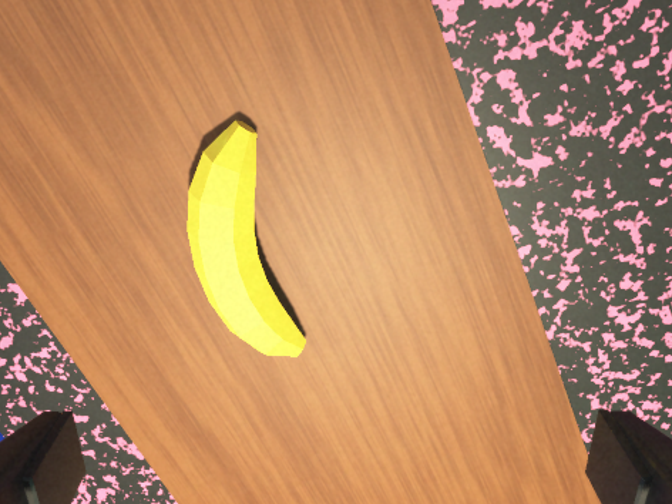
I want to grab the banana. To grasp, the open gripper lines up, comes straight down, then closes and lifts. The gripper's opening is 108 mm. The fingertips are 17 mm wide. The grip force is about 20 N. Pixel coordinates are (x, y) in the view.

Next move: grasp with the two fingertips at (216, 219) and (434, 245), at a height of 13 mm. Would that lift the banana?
No.
